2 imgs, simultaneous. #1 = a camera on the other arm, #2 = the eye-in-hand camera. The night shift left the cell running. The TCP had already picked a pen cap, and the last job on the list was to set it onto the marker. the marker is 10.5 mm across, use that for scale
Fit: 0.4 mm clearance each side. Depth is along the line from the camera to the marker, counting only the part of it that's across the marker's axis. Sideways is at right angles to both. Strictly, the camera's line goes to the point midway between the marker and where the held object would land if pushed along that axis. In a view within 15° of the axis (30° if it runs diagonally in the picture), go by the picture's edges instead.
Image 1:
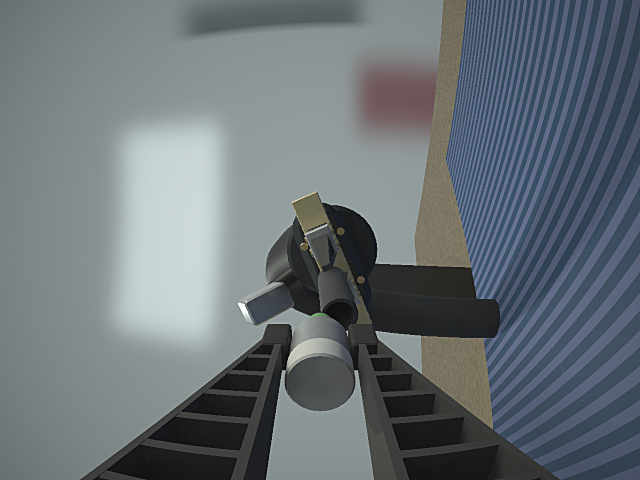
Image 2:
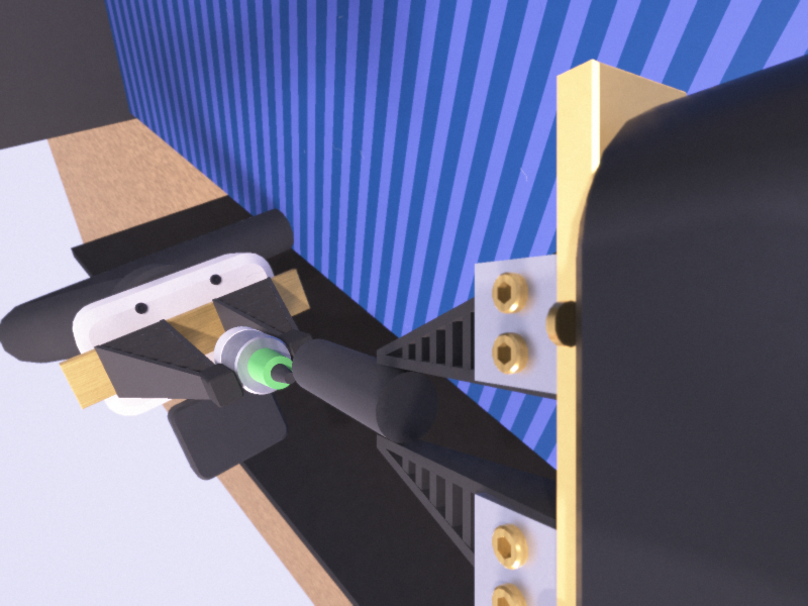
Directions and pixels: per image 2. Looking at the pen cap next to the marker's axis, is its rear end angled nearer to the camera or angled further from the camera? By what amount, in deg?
1.3° nearer
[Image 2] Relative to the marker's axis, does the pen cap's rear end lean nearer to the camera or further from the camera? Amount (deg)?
1.3° nearer
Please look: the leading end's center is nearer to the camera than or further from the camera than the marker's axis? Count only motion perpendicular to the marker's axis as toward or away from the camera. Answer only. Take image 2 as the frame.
further
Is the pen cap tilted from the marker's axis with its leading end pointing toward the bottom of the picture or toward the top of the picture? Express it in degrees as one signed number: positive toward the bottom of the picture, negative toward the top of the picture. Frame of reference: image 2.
-1.3
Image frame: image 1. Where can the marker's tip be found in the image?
(319, 315)
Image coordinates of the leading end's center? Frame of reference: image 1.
(340, 315)
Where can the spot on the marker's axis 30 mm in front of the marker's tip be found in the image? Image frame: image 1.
(319, 290)
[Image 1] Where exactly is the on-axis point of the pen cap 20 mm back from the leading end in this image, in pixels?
(336, 298)
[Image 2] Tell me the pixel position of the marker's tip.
(290, 378)
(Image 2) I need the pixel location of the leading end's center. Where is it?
(316, 364)
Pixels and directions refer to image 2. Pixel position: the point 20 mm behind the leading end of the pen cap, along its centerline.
(347, 379)
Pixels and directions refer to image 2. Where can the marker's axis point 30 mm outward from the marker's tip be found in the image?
(338, 403)
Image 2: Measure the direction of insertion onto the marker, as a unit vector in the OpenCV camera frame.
[-0.52, -0.08, 0.85]
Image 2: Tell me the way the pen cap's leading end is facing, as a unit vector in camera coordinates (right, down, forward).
[-0.49, -0.09, 0.87]
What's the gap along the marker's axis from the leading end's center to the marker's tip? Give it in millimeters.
1.8 mm
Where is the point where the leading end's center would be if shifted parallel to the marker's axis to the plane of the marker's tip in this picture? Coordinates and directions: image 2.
(314, 363)
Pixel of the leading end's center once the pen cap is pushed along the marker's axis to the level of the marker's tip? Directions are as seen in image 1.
(340, 317)
